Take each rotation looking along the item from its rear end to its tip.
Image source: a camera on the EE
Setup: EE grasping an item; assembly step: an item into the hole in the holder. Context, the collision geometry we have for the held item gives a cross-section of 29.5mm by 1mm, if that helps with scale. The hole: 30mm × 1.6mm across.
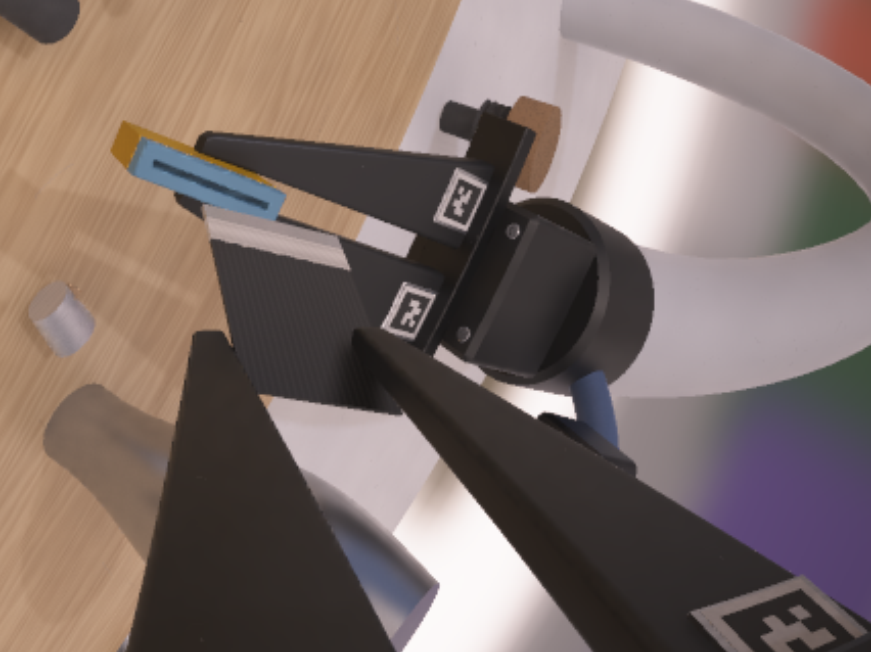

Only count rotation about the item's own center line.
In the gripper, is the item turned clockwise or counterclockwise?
clockwise
